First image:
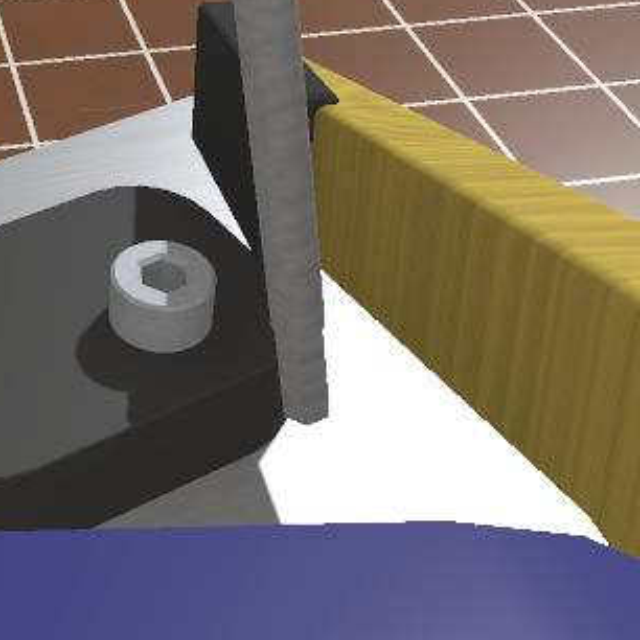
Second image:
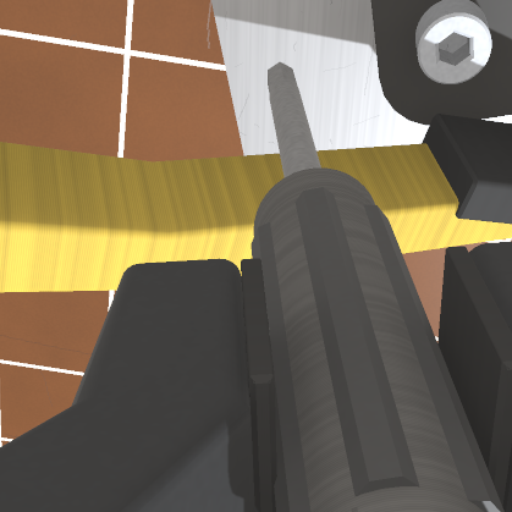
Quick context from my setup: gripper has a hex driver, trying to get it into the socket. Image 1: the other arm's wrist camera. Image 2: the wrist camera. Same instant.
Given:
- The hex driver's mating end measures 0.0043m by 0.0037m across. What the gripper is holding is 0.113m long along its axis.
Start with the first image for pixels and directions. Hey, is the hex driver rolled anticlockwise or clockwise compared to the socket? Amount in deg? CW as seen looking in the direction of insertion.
clockwise, 9 degrees

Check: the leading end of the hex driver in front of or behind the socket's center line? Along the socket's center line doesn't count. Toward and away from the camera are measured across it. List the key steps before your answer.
The first image: tip at (307, 409), socket at (163, 272)
The second image: tip at (280, 76), socket at (454, 50)
Let g be the gap along the axis, d the offset away from the first image's camera, and s the offset to the right in the first image
s ≈ 14.5 mm
In the first image it looks -10.5 mm out along the axis: 0.75 g + 0.66 d - 0.05 s = -10.5
In the second image it looks -24.9 mm across the axis (right is positive): 0.65 d - 0.76 s = -24.9
Solving: g = 5.8 mm, d = -21.4 mm
So: in front

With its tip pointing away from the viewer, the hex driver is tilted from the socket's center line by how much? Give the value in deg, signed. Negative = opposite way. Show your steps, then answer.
If it were straight, the hex driver would be seen about 44° from end-on
It's seen about 44° from end-on
Its tail end leans 44 - 44 = 0°
So: 0
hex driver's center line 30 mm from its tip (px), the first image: (277, 118)
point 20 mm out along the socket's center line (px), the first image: (176, 113)
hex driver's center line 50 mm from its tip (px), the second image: (309, 201)
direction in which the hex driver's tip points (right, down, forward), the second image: [0.00, -0.57, 0.82]
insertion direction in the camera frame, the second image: [0.09, -0.70, 0.71]
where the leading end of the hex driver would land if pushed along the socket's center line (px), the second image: (281, 59)
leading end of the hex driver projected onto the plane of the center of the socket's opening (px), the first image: (298, 454)

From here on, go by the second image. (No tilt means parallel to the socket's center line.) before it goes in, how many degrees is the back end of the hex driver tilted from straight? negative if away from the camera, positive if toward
+8°

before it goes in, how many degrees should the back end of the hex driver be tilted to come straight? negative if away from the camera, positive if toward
-8°

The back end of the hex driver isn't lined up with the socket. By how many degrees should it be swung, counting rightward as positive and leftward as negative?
-7°

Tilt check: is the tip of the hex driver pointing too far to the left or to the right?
left
